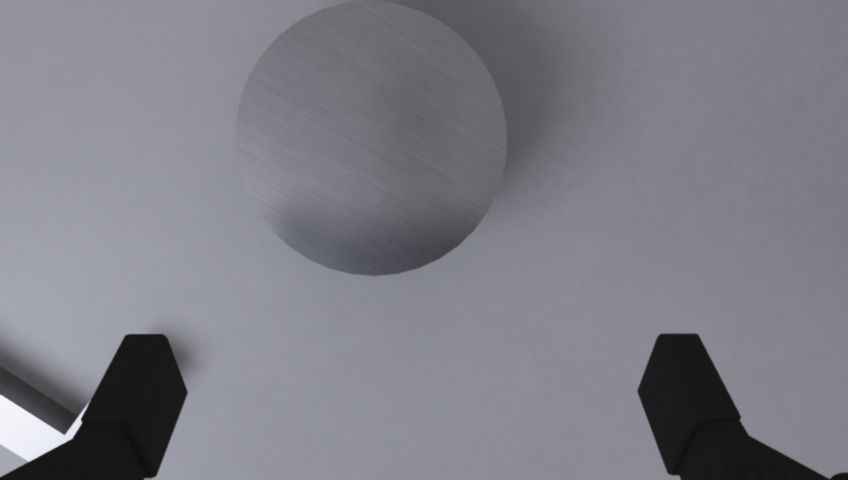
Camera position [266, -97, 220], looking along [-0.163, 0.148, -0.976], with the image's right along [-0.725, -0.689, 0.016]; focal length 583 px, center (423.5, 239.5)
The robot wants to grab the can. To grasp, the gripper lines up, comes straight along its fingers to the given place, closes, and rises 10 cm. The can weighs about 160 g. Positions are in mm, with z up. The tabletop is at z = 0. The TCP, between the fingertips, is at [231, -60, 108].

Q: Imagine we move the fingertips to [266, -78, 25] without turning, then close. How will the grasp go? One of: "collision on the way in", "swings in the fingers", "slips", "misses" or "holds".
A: holds

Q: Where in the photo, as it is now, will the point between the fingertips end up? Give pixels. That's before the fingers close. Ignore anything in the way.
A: [374, 154]

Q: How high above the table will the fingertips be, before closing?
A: 25 mm
